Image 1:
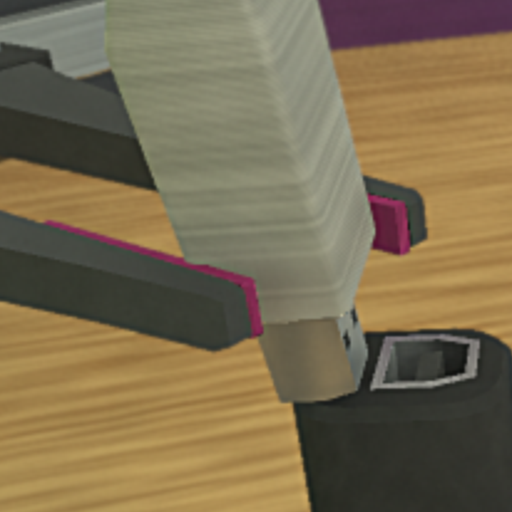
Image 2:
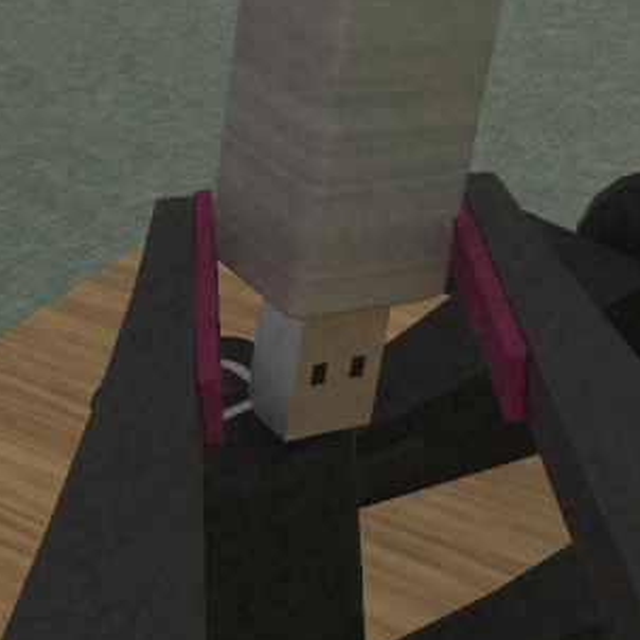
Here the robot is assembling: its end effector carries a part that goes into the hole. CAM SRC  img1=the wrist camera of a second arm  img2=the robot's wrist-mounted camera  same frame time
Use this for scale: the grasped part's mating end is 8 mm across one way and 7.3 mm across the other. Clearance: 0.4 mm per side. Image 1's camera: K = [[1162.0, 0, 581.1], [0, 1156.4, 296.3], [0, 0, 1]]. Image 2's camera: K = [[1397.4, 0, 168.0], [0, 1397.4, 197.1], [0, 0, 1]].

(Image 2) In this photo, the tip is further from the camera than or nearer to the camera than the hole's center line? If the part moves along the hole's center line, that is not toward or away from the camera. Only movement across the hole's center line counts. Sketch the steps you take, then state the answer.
Image 2: tip at x=301, y=411, hole at x=193, y=392
Image 1: tip at x=327, y=375, hole at x=428, y=360
Let g be the gap along the axis, d the offset away from image 2's camera, and s the offset to the right in image 2
s ≈ 8.6 mm
In image 2 it looks -2.3 mm out along the axis: 0.84 g + 0.54 d - 0.02 s = -2.3
In image 1 it looks -0.4 mm out along the axis: 0.88 g - 0.32 d - 0.36 s = -0.4
Solving: g = 1.0 mm, d = -5.6 mm
Final answer: Nearer

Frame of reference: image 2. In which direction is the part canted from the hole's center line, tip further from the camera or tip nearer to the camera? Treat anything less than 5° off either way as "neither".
neither

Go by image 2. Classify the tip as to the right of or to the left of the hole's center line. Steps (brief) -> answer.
Tip at x=301, y=411, hole at x=193, y=392
Gap along the axis ≈ 1.1 mm
Pushed straight in, it lands at x=302, y=422
Its miss has a component of 105.4 px to the right
Scale that way ≈ 12.31 px/mm
Offset = 105.4 / 12.31 = 8.6 mm
Final answer: Right

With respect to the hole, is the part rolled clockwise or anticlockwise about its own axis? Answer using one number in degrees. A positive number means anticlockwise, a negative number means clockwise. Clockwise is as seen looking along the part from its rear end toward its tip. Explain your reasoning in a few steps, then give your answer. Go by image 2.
Across its tip, its midline runs from x=258, y=419 to x=342, y=402
Matched to the hole, that would run from x=260, y=421 to x=340, y=400
So it's rolled about 4° clockwise
Final answer: -4
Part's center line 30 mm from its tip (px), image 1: x=241, y=102
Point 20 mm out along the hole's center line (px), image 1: x=408, y=175
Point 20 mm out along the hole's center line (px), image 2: x=170, y=173
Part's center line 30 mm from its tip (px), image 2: x=360, y=46
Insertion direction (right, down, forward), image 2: [0.10, 0.90, 0.42]
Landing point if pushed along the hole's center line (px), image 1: x=328, y=384

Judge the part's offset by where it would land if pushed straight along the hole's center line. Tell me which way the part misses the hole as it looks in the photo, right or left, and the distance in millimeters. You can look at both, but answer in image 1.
Left, 10.0 millimeters

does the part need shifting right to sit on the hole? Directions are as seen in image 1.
yes

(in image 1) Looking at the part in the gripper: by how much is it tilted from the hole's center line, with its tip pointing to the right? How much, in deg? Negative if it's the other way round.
6

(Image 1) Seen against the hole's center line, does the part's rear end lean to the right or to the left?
Left
